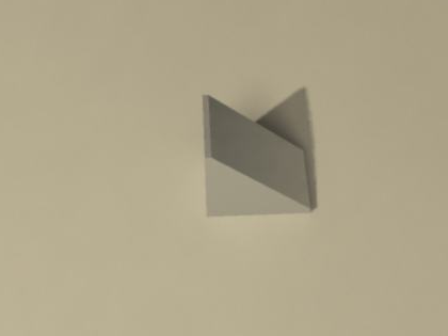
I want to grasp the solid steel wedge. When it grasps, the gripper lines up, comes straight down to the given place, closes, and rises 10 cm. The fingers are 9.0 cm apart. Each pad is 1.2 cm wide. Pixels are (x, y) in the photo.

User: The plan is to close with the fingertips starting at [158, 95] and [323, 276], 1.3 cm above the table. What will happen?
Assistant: It's held firmly, and lifts cleanly.
